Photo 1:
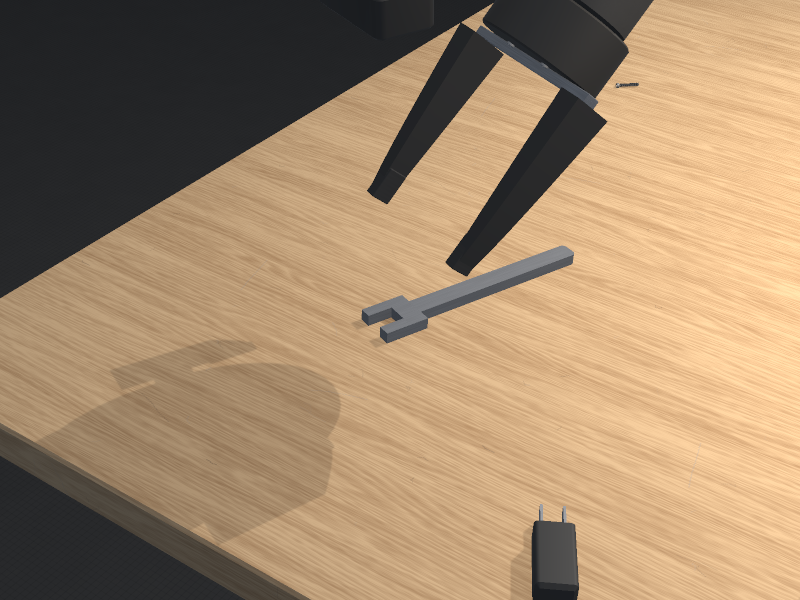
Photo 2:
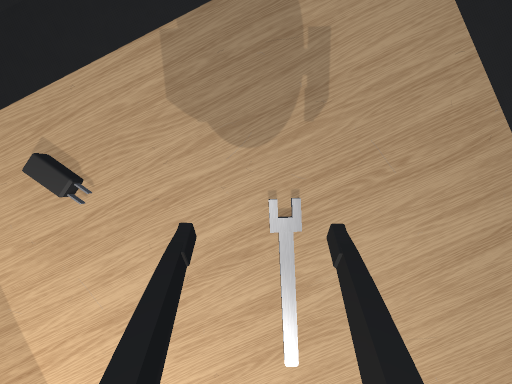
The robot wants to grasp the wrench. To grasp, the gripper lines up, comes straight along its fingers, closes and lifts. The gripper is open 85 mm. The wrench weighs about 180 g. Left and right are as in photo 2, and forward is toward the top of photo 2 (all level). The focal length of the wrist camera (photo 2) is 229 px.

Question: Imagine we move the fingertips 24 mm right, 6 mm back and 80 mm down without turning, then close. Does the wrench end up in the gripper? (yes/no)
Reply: yes

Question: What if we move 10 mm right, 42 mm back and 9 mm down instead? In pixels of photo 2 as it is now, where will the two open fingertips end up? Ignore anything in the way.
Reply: (214, 287) and (338, 288)

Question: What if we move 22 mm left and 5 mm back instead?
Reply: (161, 238) and (293, 239)

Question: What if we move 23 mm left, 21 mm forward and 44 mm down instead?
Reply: (181, 193) and (284, 194)

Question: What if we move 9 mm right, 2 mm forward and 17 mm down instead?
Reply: (213, 222) and (333, 223)
